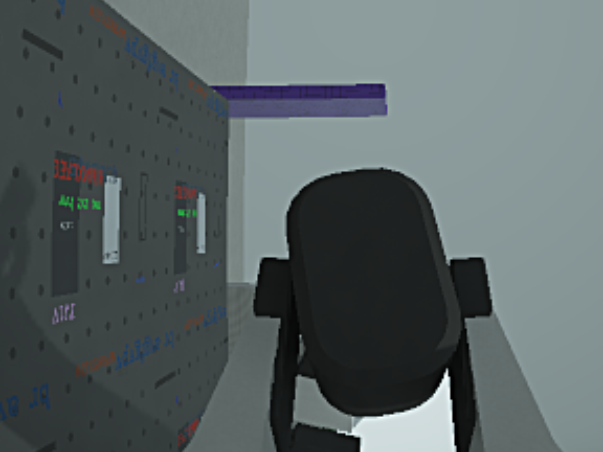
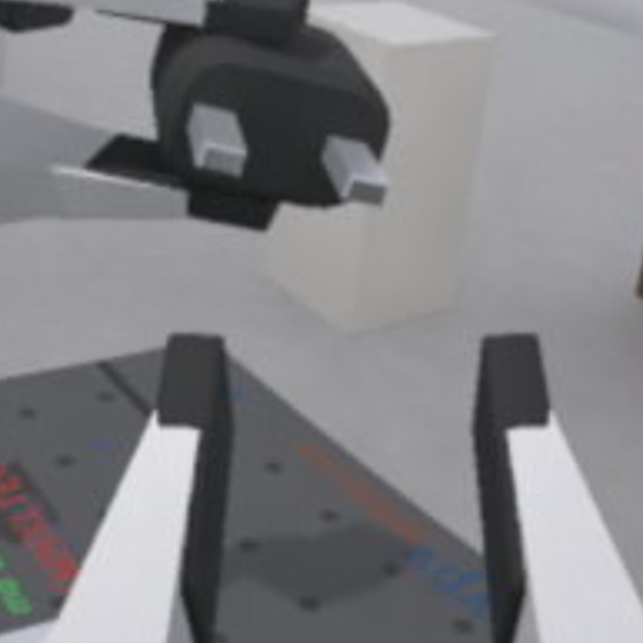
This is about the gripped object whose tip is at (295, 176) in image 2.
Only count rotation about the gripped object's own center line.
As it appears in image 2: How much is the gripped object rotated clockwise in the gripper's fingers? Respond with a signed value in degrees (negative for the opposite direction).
11

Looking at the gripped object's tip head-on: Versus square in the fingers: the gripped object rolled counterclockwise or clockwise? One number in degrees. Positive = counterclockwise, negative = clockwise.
-11

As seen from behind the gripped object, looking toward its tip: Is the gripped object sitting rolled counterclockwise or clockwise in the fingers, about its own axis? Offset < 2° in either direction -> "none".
counterclockwise

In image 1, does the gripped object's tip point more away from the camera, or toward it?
away
